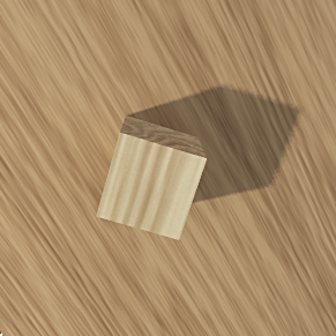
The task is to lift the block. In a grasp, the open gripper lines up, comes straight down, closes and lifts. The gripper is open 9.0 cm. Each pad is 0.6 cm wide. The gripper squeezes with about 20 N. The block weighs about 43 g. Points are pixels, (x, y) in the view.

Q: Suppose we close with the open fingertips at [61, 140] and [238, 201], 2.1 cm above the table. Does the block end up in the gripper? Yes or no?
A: Yes
